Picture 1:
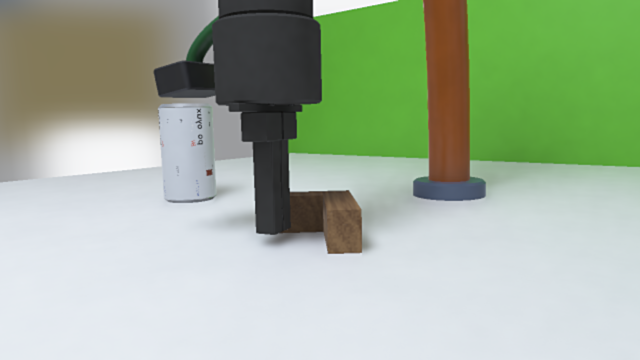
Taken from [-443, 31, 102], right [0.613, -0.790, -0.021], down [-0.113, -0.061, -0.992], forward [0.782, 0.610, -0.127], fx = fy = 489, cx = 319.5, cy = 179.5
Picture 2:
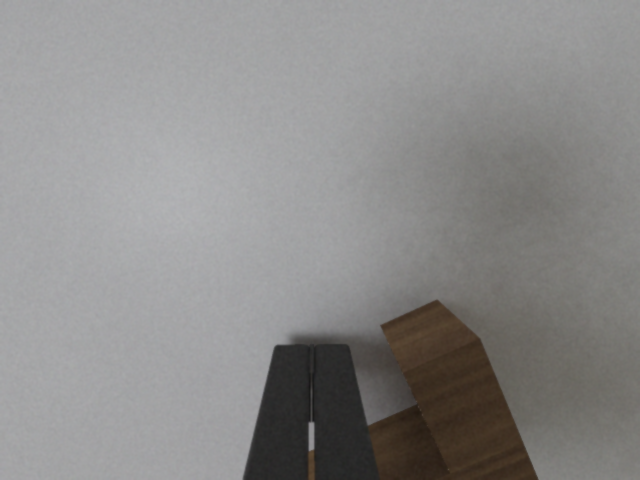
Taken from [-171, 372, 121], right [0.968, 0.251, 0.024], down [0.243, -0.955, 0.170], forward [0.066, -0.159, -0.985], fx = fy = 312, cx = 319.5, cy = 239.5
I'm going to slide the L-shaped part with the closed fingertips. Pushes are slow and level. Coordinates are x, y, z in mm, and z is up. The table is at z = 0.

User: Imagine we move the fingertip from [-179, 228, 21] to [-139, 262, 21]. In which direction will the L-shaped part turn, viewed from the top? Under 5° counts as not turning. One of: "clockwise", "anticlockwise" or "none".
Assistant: none
